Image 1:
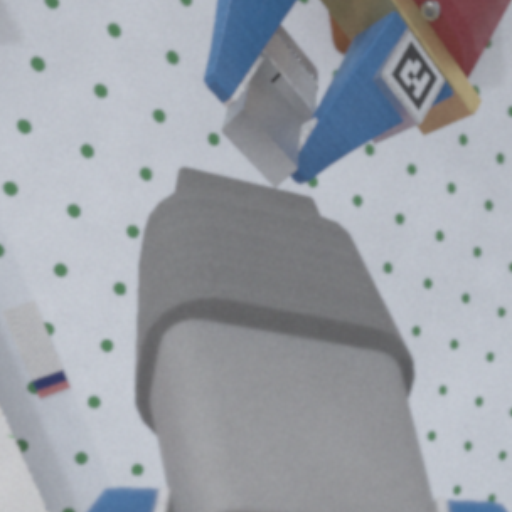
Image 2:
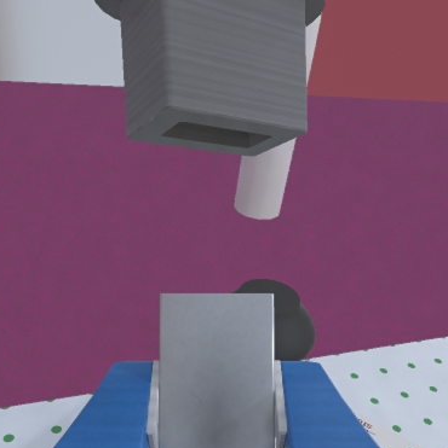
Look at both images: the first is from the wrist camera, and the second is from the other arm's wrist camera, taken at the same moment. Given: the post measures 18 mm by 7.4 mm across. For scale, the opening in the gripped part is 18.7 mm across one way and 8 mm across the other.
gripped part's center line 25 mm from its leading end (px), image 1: (251,277)
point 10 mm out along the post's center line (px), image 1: (256,169)
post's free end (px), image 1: (259,149)
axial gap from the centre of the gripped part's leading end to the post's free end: 29.9 mm
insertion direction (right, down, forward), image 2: [0.00, 0.99, -0.10]
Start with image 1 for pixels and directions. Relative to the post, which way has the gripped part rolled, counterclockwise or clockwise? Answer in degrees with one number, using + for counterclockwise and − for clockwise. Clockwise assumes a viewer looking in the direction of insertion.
31
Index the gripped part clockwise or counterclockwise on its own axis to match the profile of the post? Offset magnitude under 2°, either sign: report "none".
clockwise
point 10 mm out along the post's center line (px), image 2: (217,240)
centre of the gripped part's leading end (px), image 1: (239,223)
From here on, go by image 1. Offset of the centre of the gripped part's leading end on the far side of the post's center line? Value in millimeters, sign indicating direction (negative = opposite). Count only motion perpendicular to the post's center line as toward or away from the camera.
2.3
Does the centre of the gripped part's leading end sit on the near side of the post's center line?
no
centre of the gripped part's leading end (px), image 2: (217,136)
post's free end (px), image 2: (216,298)
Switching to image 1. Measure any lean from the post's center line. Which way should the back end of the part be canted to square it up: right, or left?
It should be canted left.
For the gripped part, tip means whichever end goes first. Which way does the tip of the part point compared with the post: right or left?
Left
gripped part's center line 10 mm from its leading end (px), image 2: (215,76)
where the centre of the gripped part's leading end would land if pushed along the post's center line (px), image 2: (217,302)
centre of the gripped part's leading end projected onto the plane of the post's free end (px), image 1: (251,158)
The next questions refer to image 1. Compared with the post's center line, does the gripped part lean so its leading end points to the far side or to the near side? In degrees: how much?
9° to the far side
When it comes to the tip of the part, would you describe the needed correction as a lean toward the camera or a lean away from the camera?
Toward
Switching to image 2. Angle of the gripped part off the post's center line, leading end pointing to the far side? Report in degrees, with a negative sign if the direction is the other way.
12
